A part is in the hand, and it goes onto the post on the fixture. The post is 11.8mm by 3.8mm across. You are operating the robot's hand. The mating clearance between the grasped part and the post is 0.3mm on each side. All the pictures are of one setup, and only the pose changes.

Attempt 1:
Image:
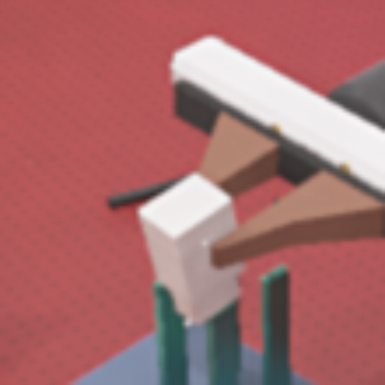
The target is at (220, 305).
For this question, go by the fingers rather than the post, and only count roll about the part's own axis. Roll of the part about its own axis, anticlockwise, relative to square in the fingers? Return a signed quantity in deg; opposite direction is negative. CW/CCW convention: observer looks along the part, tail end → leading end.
-6

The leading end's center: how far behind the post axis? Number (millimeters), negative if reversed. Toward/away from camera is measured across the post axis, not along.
-2.8

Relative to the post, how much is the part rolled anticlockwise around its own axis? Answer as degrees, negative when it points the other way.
-7
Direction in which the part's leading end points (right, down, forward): [0.05, 0.72, 0.70]

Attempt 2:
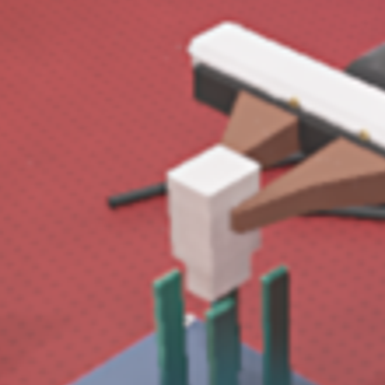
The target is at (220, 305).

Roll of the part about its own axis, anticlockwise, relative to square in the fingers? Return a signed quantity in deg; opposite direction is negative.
0

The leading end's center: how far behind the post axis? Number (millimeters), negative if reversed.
0.0

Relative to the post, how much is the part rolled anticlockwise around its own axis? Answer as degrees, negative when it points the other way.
0
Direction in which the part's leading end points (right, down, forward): [-0.06, 0.83, 0.56]

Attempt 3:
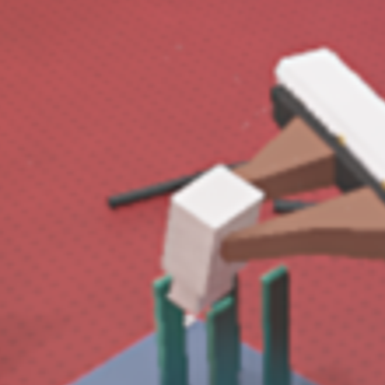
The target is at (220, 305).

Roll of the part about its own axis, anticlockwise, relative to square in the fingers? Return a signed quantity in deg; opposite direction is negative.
25

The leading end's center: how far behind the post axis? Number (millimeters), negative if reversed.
-0.7

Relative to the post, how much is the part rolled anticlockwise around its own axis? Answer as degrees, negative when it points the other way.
4
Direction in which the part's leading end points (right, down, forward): [-0.24, 0.71, 0.66]

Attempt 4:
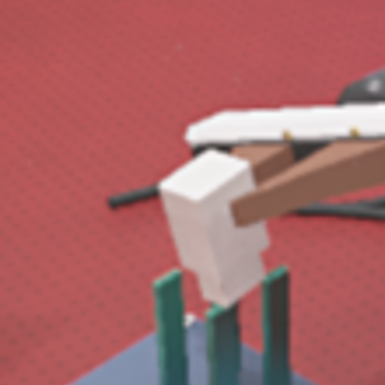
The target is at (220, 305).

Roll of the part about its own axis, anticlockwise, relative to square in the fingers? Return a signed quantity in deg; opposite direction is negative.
-7

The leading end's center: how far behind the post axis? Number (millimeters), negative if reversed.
-6.0

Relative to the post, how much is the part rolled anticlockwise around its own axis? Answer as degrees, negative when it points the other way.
-1
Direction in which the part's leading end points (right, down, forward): [0.13, 0.82, 0.56]

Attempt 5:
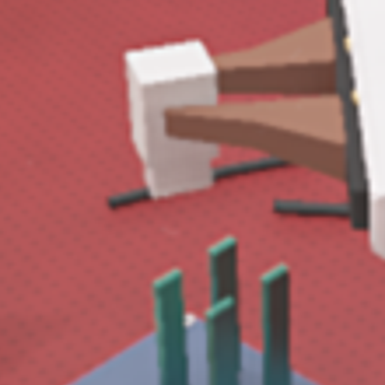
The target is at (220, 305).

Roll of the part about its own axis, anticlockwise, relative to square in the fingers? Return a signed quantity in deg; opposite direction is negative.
16

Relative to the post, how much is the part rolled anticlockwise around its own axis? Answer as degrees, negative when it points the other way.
-29
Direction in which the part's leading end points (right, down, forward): [-0.06, 0.81, 0.59]
